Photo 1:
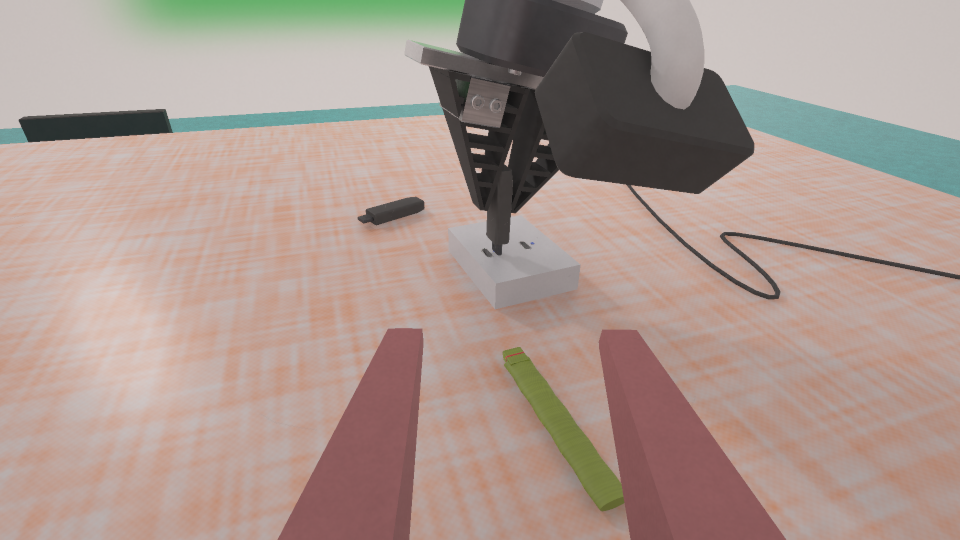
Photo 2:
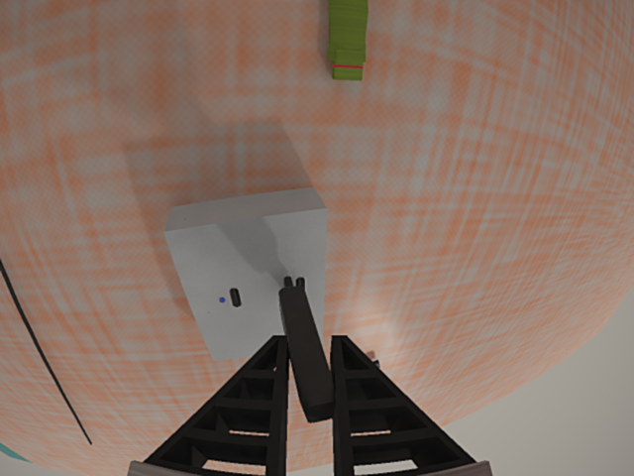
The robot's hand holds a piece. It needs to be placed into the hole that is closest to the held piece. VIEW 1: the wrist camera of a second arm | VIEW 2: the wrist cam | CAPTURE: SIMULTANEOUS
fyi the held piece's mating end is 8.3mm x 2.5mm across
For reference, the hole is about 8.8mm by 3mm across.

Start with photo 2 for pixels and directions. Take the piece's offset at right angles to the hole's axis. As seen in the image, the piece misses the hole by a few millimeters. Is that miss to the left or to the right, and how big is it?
To the left, 4 mm
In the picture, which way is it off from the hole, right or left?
left
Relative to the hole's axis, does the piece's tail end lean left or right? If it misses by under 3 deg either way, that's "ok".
ok
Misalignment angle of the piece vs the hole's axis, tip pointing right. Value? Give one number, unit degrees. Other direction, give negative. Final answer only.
1
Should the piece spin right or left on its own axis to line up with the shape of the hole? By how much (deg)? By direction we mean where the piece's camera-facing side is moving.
Left, 1 deg
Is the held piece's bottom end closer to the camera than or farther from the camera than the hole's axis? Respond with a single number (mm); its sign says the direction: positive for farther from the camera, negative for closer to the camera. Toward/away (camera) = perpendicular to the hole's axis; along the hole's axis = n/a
-3
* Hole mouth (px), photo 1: (487,252)
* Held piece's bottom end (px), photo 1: (496,252)
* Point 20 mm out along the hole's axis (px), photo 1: (487,215)
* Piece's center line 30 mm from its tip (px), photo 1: (499,194)
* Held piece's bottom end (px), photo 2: (287,285)
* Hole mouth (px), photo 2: (300,287)
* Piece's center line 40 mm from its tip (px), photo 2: (318,401)
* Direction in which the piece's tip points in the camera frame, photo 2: [-0.22, -0.57, 0.79]
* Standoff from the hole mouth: 1 mm
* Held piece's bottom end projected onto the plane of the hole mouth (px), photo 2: (287,283)
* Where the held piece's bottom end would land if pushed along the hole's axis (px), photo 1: (496,253)
